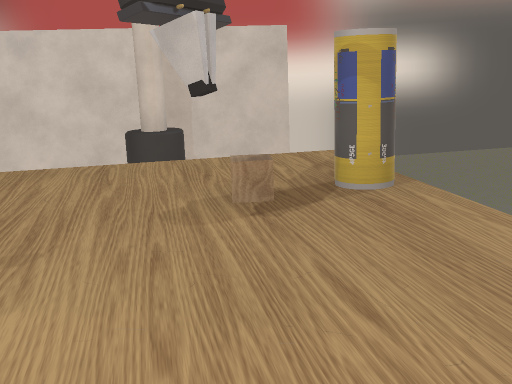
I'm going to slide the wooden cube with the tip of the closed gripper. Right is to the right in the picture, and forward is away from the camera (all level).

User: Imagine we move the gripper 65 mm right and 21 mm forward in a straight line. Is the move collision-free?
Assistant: Yes.
